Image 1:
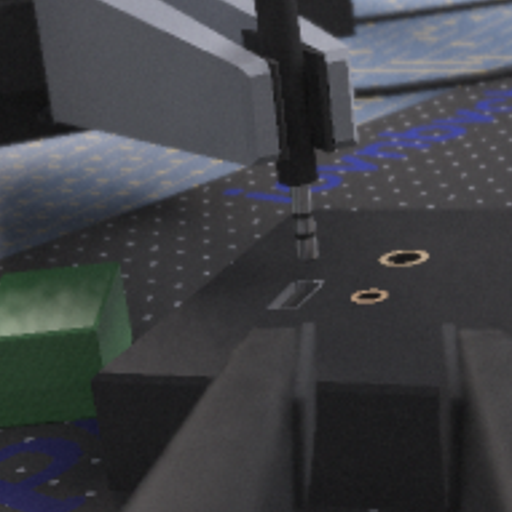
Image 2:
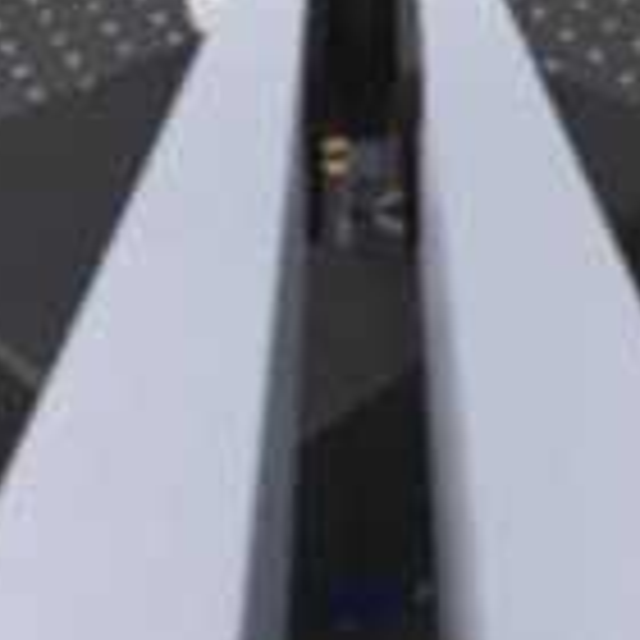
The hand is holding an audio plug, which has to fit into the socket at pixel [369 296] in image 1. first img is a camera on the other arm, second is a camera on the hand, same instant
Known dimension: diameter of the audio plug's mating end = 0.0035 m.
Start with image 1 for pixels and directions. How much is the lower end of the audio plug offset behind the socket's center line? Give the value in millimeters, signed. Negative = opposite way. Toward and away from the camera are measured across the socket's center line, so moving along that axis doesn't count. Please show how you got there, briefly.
Image 1: tip at (308, 259), socket at (369, 296)
Image 2: tip at (358, 245), socket at (342, 156)
Let g be the gap along the axis, d the offset away from image 1's camera, and s the offset to the right in image 1
s ≈ -9.2 mm
In image 1 it looks 7.3 mm out along the axis: 0.94 g + 0.34 d + 0.01 s = 7.3
In image 2 it looks -9.0 mm out along the axis: 0.85 g - 0.48 d + 0.2 s = -9.0
Solving: g = 1.5 mm, d = 17.6 mm
=> 17.6
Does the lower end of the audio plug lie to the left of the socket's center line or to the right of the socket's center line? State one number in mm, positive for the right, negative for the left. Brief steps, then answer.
Tip at (308, 259), socket at (369, 296)
Gap along the axis ≈ 1.5 mm
Pushed straight in, it lands at (309, 268)
Its miss has a component of 55.9 px to the left
Scale that way ≈ 6.11 px/mm
Offset = 55.9 / 6.11 = 9.1 mm
=> -9.1
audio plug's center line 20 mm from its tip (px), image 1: (293, 145)
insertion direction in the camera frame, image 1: [0.10, 0.93, 0.34]
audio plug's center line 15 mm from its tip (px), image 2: (360, 117)
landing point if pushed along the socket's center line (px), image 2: (358, 257)
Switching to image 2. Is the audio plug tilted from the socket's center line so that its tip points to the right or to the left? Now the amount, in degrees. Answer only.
left, 1 deg
